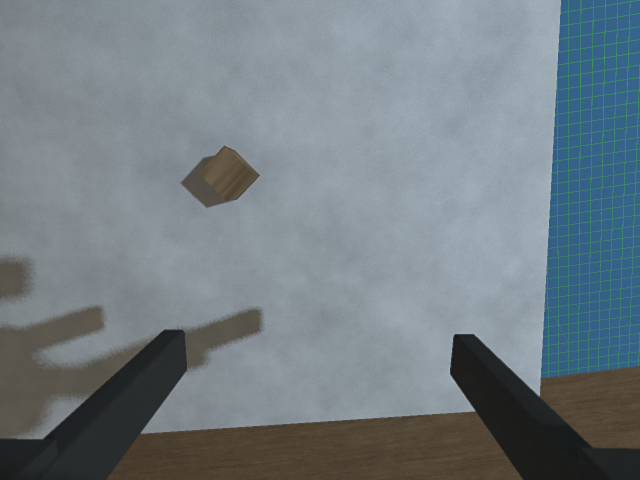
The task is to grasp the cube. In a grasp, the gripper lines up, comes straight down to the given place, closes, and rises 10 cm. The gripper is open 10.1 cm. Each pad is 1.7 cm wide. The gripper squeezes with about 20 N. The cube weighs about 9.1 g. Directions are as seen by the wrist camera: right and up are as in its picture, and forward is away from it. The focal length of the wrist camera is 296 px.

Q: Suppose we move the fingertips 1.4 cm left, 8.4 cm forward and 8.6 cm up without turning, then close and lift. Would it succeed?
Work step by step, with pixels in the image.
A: Open fingertips: (222, 174) and (374, 176)
Their height above the table: 1.9 cm
Way in: a finger hits the cube at (217, 160).
Answer: No.
